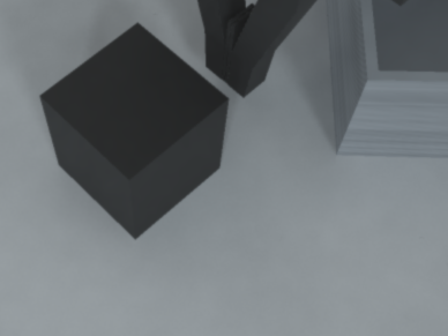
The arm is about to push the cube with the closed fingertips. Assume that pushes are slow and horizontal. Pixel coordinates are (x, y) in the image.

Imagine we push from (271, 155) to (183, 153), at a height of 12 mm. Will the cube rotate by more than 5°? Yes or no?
No
